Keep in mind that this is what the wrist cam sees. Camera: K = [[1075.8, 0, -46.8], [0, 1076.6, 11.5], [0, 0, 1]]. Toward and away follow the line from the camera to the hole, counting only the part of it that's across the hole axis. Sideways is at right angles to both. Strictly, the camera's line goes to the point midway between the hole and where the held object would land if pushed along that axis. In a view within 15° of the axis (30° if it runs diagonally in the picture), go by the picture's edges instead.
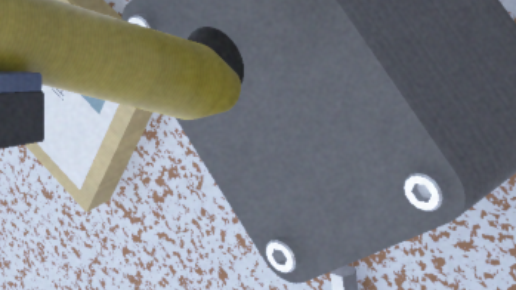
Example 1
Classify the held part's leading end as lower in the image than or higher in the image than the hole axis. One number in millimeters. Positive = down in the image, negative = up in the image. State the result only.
4.7

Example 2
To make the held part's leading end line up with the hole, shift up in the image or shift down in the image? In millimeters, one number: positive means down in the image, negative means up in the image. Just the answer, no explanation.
-4.7

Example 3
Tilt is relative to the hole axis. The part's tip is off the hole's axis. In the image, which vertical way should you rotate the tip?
Up

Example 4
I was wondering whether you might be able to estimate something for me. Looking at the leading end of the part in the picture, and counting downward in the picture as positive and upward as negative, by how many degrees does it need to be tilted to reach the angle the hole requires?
-27°

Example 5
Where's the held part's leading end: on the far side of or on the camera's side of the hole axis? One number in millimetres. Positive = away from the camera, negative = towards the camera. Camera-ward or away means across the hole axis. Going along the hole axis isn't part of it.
-10.7

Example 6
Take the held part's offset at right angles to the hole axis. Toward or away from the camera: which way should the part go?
Away from the camera

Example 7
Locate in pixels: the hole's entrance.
[213, 61]

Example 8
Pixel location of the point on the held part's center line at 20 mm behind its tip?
[129, 64]

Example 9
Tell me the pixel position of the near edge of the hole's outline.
[238, 49]

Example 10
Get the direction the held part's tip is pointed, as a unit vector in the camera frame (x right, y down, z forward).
[0.80, 0.22, 0.55]

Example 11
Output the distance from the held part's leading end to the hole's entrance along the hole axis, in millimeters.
12.0

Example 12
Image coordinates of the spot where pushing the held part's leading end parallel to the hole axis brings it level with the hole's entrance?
[271, 65]
